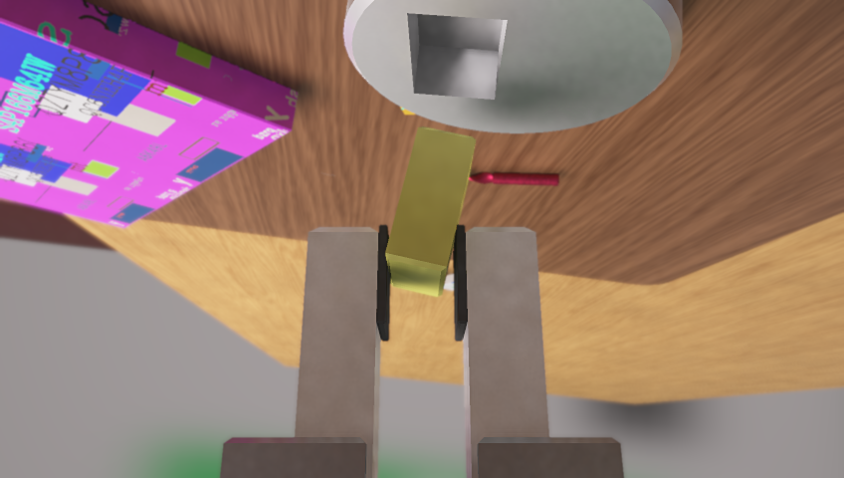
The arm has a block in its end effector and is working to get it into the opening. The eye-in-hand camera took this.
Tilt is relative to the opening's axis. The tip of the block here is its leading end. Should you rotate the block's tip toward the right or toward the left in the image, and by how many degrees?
Toward the left, 7°
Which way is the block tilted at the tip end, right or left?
Right
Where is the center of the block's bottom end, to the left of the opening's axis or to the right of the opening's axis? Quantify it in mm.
0.1 mm left
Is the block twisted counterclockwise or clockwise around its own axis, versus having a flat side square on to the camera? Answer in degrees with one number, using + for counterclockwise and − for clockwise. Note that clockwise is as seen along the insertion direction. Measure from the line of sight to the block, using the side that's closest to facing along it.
+4
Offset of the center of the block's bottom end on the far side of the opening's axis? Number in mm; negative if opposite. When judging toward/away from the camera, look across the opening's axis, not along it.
+15.8
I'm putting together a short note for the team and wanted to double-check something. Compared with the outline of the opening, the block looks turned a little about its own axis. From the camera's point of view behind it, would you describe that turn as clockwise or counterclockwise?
Clockwise
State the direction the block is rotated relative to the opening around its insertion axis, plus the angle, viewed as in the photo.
clockwise, 2°
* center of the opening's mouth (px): [455, 60]
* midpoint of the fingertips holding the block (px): [421, 238]
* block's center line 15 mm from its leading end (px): [428, 223]
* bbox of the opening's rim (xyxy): [407, 13, 507, 99]
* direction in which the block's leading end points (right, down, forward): [0.23, -0.93, 0.30]
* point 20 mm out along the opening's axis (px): [445, 161]
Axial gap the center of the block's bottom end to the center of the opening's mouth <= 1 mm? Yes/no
no
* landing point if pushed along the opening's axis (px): [450, 101]
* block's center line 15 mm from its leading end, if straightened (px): [438, 225]
